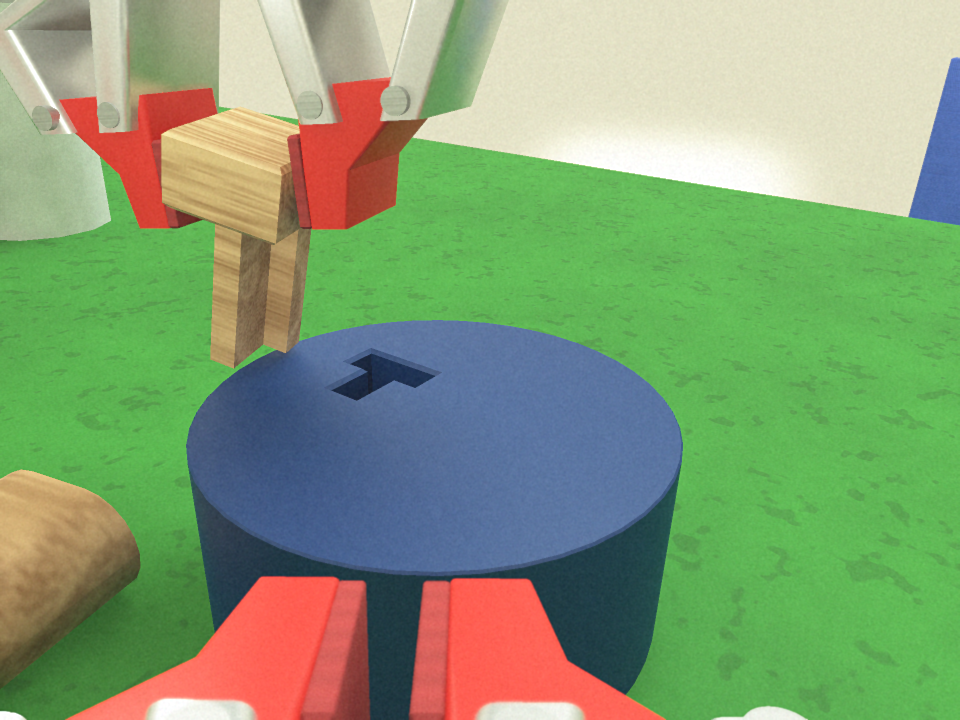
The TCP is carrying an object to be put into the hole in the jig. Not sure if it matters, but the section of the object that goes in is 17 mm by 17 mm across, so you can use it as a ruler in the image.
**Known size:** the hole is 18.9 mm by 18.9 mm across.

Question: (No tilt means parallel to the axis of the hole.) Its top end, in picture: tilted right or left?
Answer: right

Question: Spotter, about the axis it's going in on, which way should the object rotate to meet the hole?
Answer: Clockwise

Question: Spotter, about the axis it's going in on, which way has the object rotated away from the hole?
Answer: Counterclockwise

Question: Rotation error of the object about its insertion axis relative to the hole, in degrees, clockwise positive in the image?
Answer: -18

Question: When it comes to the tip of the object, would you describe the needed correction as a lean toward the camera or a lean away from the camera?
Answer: Toward

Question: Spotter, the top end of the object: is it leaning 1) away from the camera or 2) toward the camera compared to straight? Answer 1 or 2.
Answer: 2

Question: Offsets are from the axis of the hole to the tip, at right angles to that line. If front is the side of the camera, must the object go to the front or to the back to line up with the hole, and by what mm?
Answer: To the front, 13.9 mm.

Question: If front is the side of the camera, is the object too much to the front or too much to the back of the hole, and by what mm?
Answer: Too much to the back, 13.9 mm.

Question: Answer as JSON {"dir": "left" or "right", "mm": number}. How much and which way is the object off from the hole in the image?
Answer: {"dir": "left", "mm": 26.8}

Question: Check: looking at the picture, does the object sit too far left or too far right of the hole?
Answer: Too far left
